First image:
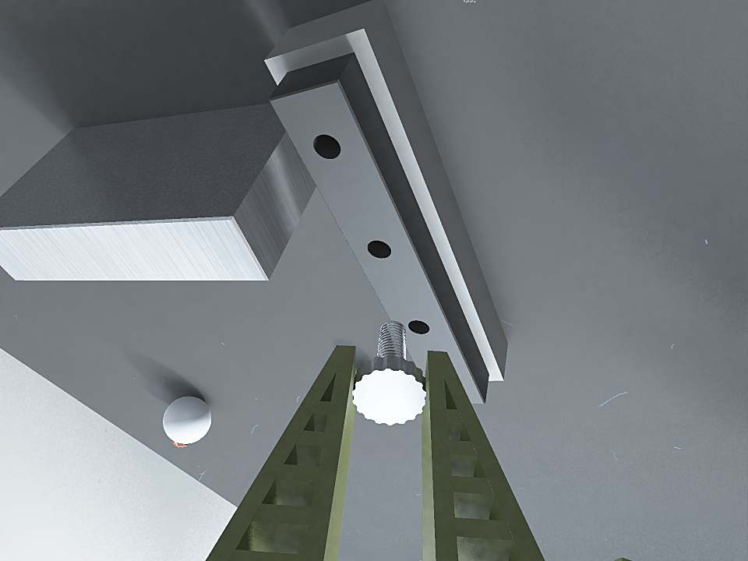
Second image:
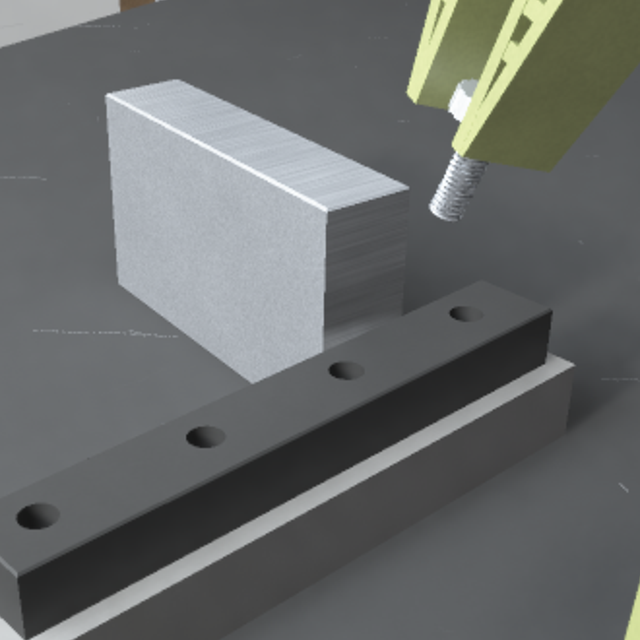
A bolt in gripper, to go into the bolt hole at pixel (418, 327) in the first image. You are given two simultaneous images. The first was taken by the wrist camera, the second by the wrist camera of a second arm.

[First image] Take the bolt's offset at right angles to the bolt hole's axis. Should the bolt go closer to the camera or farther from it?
Farther
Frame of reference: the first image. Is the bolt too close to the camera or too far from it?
Too close
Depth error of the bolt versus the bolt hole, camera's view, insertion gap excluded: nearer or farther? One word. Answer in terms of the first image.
nearer
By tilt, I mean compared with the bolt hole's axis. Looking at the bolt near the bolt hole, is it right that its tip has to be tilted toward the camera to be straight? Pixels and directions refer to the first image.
Yes
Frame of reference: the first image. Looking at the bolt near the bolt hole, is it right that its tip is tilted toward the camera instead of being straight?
No
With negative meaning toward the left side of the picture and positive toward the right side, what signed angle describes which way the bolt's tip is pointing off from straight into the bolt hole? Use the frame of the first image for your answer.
-8°
